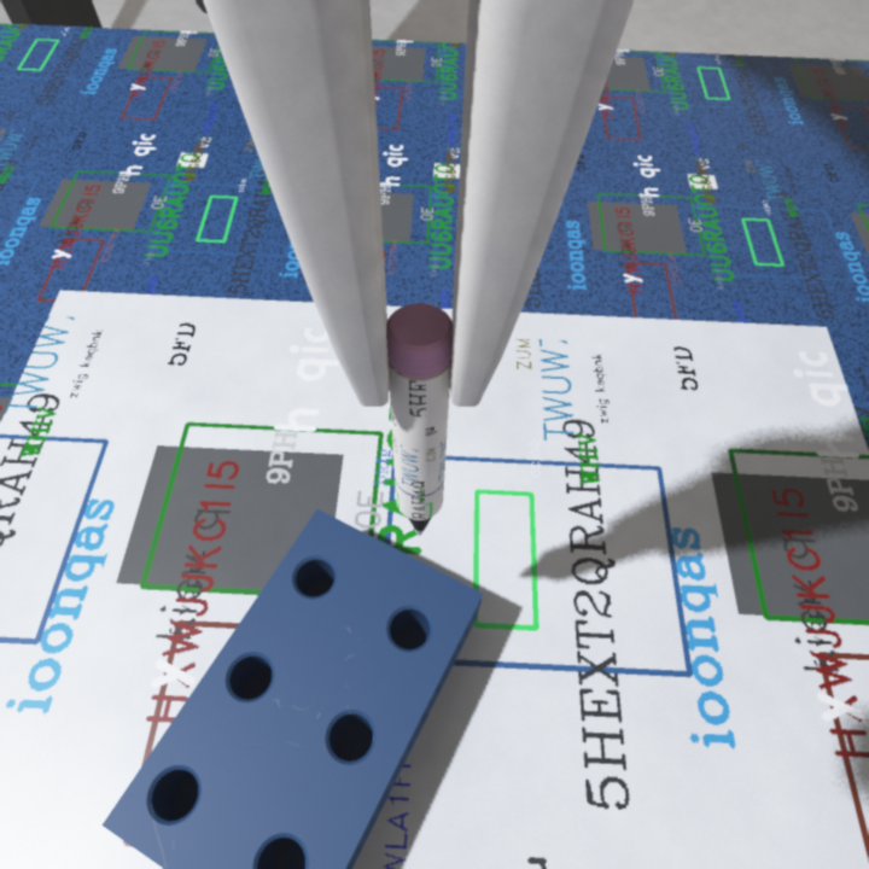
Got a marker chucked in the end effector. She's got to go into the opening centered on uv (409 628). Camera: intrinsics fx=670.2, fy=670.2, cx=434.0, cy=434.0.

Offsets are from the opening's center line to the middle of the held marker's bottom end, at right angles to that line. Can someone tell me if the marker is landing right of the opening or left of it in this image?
It's landing right of it.
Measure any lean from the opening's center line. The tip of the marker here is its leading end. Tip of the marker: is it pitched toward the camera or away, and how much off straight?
Toward, 2.7°
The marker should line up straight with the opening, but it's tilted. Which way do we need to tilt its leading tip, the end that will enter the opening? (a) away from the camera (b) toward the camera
a
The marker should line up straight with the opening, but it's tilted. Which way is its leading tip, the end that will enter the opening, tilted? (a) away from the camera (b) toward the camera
b
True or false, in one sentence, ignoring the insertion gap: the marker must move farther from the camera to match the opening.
False, it must not move farther from the camera.
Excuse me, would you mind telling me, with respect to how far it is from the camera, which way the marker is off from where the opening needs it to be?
Too far from the camera
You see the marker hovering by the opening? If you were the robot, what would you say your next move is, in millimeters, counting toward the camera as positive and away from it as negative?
+20.2 mm
